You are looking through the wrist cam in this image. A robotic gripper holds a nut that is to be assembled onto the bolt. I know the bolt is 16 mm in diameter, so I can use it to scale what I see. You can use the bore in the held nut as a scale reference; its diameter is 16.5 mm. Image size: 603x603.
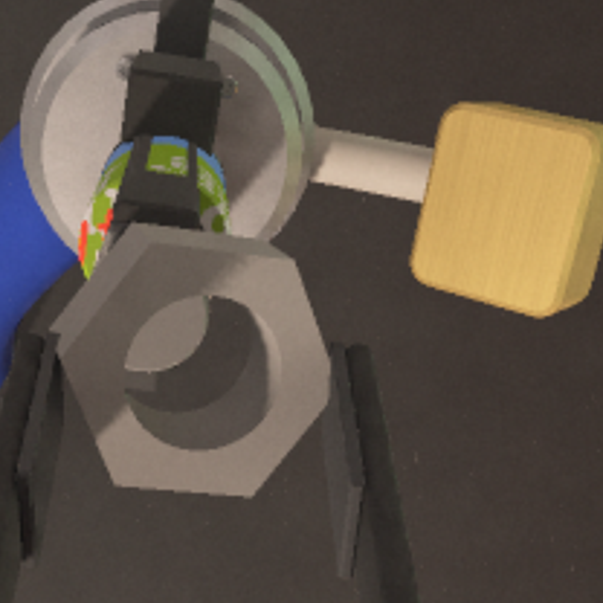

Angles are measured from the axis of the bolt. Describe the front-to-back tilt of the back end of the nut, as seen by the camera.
Leaning toward the camera
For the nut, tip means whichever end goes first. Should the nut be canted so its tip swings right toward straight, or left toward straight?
Right
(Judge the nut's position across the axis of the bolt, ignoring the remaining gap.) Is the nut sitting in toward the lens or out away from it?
in
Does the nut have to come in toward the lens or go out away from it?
out
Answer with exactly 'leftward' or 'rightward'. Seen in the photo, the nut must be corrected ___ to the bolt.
leftward
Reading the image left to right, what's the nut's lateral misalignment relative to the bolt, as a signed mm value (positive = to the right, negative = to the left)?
+4.2 mm
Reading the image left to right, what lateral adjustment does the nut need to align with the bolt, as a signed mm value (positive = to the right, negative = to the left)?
-4.2 mm
